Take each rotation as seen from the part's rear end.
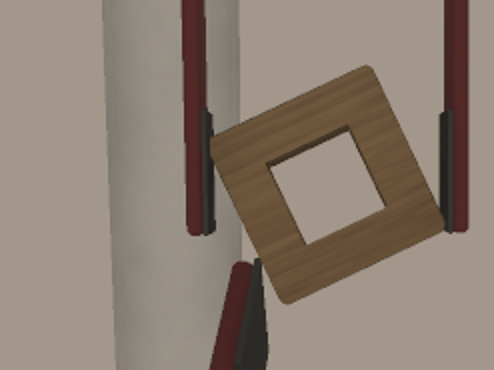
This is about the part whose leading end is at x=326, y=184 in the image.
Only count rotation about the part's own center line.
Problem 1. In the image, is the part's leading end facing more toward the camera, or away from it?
toward
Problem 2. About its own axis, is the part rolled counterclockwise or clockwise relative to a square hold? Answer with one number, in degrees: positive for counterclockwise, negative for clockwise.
-25
